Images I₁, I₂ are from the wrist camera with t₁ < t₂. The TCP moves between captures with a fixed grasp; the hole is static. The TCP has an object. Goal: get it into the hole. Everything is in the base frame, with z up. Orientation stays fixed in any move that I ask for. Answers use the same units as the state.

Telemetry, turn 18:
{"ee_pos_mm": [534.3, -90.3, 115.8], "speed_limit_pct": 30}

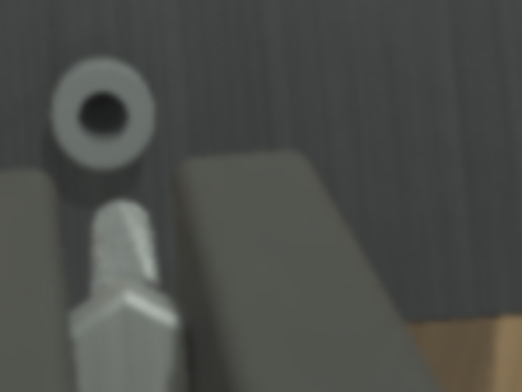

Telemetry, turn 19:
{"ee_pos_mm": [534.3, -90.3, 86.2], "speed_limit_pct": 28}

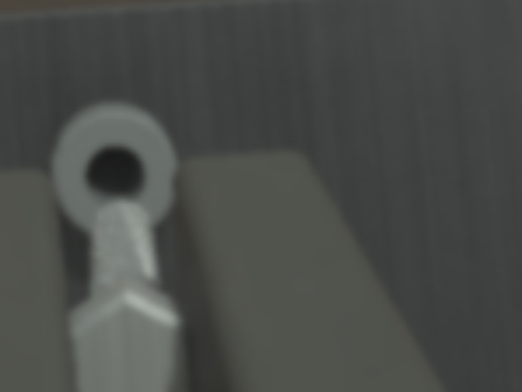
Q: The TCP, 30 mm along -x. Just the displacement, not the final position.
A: [-30.0, 0.0, 0.0]
